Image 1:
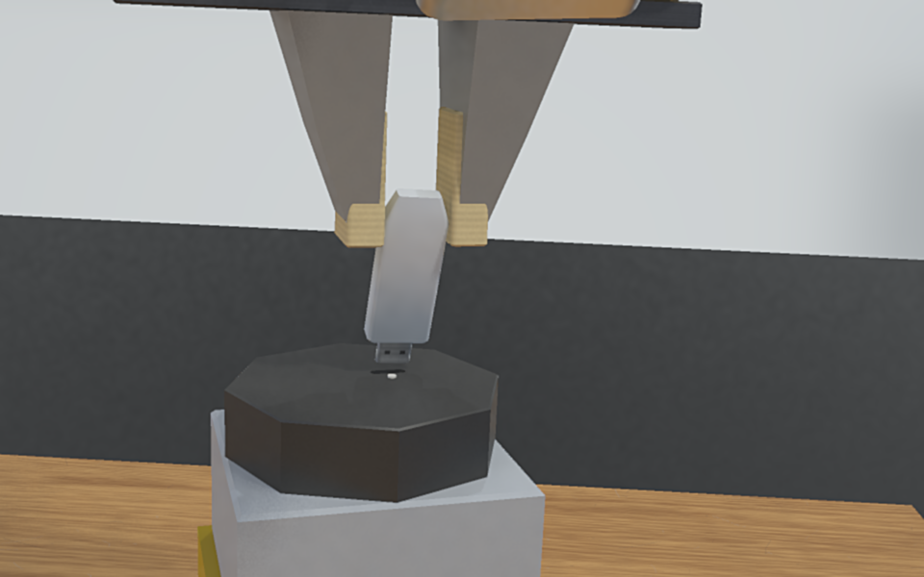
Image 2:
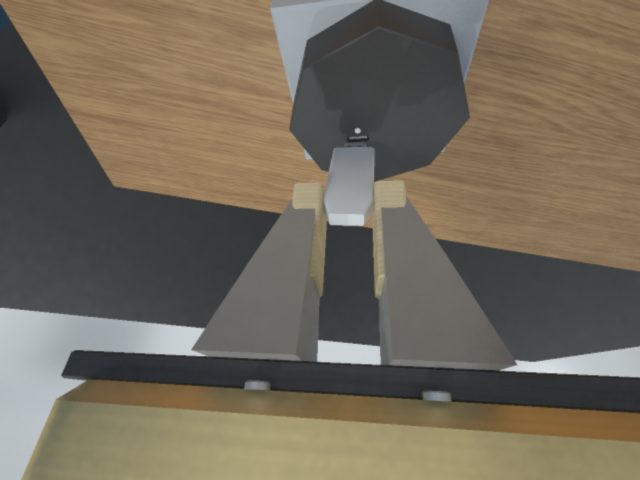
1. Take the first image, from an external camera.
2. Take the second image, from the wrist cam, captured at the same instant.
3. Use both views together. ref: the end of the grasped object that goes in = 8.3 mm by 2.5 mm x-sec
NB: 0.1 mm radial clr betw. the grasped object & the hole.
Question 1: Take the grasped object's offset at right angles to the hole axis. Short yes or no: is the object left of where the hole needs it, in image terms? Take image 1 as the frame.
No
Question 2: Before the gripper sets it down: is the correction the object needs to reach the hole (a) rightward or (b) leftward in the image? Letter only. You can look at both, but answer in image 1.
b
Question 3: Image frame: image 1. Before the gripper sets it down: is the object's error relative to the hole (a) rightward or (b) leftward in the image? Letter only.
a
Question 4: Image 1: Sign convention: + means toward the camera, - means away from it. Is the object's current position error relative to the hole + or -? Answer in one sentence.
The error is -.
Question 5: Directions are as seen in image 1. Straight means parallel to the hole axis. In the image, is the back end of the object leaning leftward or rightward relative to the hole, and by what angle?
Rightward, 6°
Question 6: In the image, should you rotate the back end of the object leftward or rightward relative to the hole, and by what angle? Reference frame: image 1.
Leftward, 6°
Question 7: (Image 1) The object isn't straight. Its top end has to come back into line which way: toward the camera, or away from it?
away
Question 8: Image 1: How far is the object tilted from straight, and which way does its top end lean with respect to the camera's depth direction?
16 degrees, top end toward the camera
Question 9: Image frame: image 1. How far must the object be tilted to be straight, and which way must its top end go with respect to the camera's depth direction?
16 degrees, top end away from the camera
